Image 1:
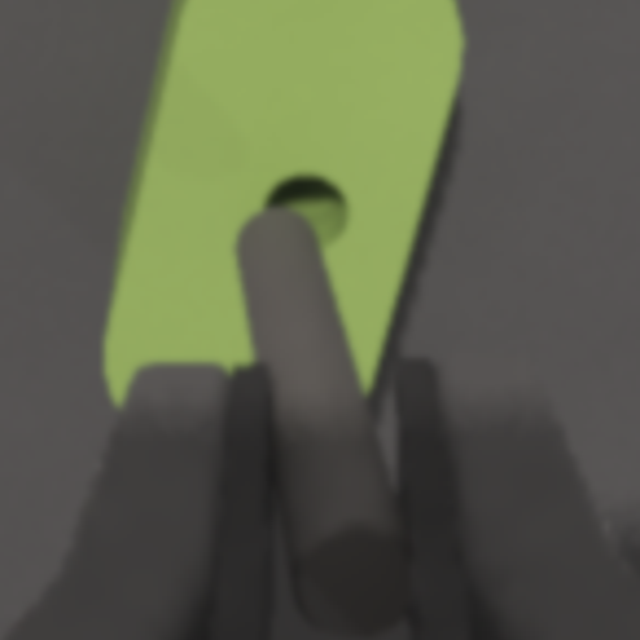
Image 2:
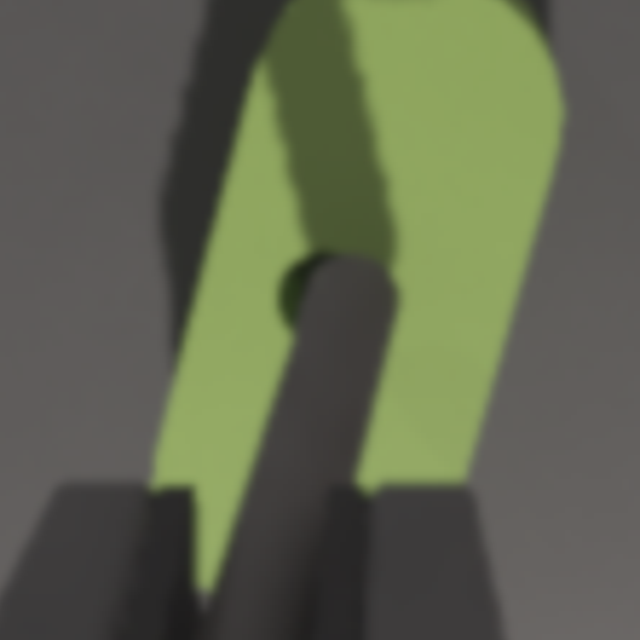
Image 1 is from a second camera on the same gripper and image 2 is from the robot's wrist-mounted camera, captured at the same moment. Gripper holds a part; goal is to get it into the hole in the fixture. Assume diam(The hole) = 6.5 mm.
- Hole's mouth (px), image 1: (305, 213)
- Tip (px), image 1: (276, 246)
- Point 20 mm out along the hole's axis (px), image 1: (307, 343)
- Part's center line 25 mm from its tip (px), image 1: (300, 349)
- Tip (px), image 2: (354, 296)
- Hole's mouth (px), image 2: (324, 299)
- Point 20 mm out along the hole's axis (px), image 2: (311, 353)
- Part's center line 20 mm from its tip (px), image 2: (321, 413)
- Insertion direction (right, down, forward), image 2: [0.00, -0.23, 0.97]
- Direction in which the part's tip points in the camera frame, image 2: [0.07, -0.42, 0.91]
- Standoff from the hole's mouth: 4 mm
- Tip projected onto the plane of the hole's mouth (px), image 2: (356, 287)
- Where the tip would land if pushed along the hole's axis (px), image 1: (277, 224)

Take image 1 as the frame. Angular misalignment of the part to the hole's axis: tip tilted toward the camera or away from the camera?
Away

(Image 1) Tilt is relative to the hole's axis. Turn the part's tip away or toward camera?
toward

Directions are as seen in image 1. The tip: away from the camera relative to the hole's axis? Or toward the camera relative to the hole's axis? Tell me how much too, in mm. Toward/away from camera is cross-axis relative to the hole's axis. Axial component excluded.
Away, 1 mm

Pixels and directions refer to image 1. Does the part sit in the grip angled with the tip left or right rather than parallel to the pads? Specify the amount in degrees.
Left, 4°

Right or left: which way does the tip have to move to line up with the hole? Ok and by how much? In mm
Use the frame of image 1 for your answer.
Right, 2 mm

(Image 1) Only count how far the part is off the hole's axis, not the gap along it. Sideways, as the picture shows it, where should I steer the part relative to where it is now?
Further right

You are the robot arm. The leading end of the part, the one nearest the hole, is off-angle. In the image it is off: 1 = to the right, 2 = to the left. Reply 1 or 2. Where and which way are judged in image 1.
2

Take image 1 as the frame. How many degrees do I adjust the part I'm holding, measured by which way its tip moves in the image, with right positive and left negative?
4°

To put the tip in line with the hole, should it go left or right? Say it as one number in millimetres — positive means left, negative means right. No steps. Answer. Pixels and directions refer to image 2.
2

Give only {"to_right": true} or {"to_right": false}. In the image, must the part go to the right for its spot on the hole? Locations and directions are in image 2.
{"to_right": false}
